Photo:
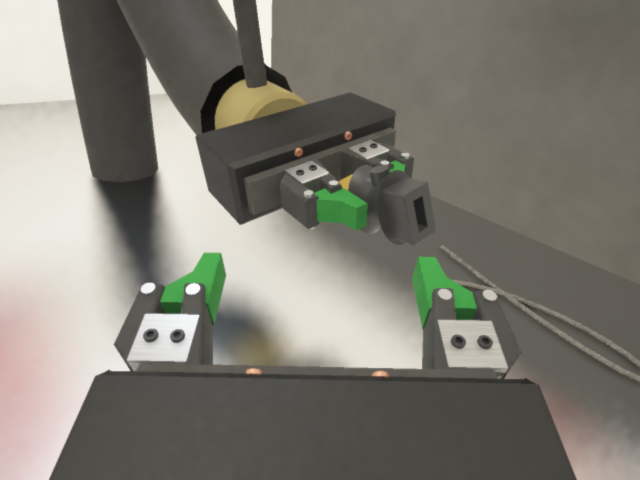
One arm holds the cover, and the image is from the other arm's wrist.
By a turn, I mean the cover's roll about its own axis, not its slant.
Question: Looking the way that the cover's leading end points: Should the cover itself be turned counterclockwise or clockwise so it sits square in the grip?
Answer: Counterclockwise
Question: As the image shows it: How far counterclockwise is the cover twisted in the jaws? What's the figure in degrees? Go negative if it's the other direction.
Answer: 5
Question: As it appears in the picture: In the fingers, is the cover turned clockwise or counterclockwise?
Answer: Counterclockwise
